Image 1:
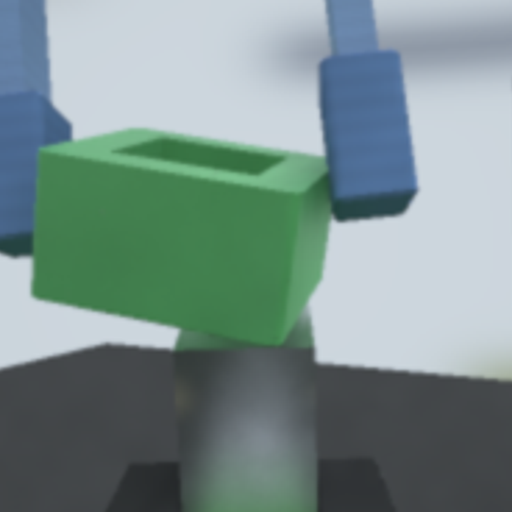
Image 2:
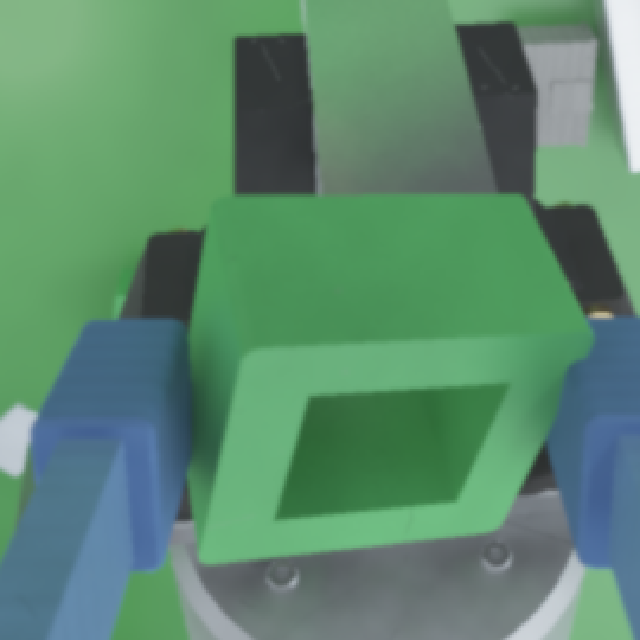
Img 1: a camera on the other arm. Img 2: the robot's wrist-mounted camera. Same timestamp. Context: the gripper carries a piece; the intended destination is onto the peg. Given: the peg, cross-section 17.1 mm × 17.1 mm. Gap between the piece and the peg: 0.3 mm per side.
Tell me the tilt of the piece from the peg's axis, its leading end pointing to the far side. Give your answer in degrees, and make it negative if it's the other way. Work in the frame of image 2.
-1

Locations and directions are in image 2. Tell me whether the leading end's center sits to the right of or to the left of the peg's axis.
Left

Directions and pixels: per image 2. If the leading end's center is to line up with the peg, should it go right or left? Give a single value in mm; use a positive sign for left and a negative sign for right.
-7

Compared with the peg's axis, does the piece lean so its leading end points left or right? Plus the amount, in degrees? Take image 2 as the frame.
Left, 9°

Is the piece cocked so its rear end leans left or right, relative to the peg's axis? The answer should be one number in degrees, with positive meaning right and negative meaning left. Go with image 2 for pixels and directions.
9

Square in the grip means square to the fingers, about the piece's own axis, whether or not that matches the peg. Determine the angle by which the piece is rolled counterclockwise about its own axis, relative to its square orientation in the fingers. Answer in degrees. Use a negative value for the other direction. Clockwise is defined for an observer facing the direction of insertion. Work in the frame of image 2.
-13

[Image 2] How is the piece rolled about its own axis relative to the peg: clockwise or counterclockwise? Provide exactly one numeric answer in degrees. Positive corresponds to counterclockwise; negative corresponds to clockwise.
-13

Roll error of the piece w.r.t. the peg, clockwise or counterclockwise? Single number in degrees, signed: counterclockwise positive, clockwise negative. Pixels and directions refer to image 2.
-13
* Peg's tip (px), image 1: (246, 324)
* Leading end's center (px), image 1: (190, 287)
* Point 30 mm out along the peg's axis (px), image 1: (238, 90)
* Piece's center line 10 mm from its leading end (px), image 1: (198, 211)
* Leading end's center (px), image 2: (344, 306)
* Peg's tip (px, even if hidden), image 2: (409, 261)
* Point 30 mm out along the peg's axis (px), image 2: (452, 528)
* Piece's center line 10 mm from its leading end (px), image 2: (369, 387)
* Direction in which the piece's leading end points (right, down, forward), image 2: [-0.25, -0.65, 0.72]
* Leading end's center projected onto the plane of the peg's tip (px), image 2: (341, 266)
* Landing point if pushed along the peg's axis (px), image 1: (192, 326)
